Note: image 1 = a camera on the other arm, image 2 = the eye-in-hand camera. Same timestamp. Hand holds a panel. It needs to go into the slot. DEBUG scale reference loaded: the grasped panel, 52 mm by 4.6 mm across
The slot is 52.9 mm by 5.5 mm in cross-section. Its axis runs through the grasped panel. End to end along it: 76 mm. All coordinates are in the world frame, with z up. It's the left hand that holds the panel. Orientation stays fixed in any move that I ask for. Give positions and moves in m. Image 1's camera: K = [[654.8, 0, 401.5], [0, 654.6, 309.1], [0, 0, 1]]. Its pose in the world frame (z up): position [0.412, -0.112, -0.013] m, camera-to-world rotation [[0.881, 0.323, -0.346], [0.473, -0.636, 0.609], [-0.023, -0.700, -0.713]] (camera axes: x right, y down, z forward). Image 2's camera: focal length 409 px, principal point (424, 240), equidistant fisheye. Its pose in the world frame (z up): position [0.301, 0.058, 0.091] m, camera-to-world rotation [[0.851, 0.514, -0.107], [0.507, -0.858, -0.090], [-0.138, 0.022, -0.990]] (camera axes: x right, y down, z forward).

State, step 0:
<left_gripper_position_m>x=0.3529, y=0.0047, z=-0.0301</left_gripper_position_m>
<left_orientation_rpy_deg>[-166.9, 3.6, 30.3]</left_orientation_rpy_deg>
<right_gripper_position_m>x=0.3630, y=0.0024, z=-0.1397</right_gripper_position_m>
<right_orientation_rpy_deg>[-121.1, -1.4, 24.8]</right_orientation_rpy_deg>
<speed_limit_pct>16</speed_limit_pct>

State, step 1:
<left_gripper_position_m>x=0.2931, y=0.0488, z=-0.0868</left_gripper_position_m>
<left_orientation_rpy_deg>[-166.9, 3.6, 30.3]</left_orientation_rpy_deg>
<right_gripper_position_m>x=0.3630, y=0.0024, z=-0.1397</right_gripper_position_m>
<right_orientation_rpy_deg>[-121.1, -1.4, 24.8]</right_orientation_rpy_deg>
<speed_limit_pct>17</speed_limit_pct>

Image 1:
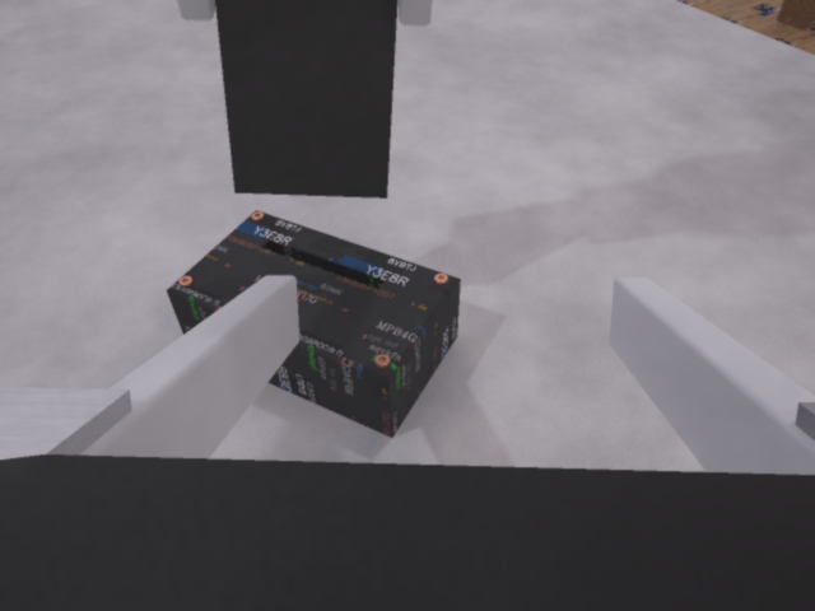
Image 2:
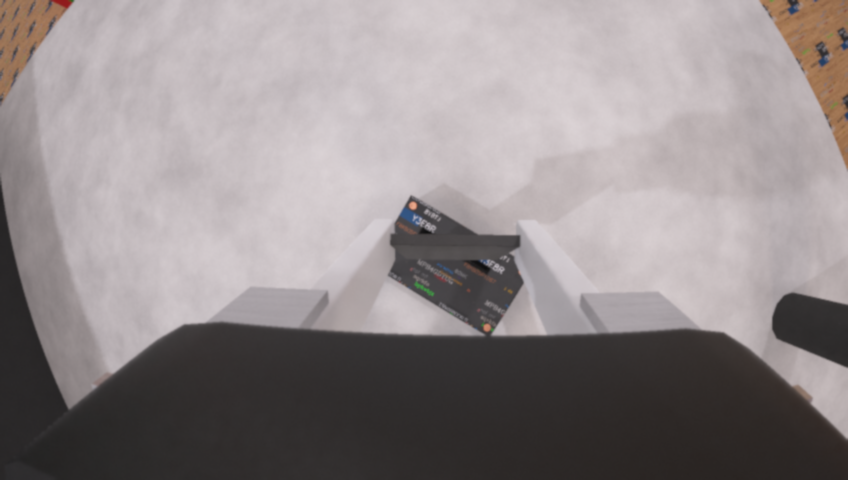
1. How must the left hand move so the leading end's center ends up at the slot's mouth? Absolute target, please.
x=0.2922, y=0.0498, z=-0.1199

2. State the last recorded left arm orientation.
[-166.9, 3.6, 30.3]
